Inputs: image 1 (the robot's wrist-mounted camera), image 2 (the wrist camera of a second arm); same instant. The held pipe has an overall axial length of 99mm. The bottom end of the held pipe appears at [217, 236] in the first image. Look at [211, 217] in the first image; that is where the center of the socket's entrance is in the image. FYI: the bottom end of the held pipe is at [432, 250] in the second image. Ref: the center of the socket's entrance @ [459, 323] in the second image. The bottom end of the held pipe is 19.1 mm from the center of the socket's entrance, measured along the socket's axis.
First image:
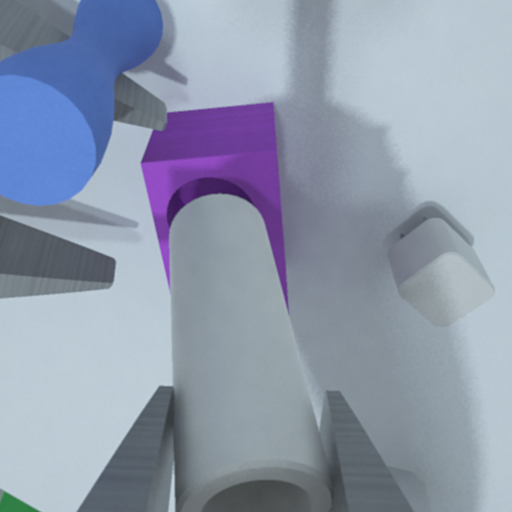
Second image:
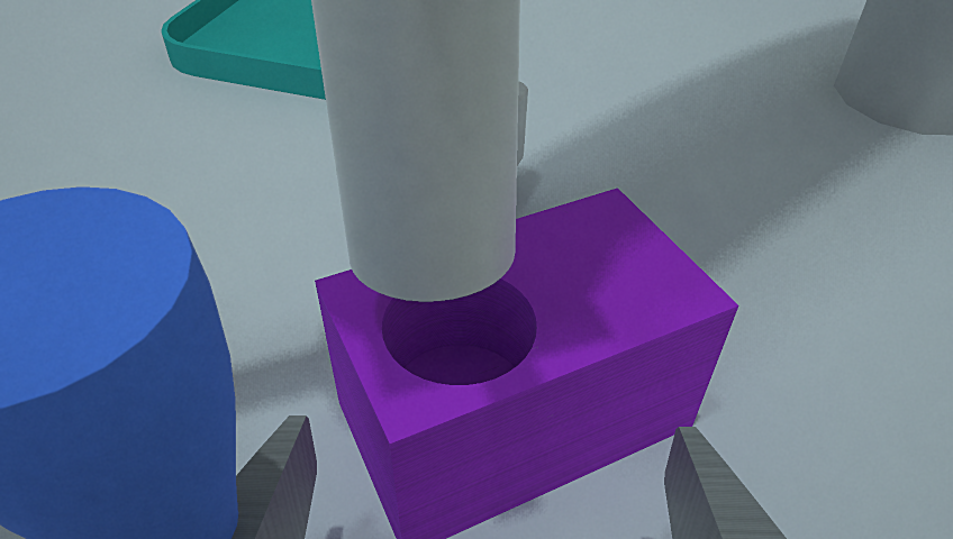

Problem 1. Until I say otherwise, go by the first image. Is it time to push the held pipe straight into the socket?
No. Tilt the held pipe's rear end 8 deg left, pivoting on its tip. Move the held pipe 3 mm left and 5 mm to the far side. Then push it straight in.
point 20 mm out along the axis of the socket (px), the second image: [459, 253]
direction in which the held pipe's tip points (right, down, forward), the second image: [0.01, 0.81, 0.59]
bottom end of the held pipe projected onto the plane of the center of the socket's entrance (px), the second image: [435, 316]
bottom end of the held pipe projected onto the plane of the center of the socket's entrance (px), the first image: [220, 207]

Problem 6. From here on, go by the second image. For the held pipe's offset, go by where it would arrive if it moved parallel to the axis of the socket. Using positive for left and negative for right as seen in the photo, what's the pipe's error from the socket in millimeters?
+5 mm
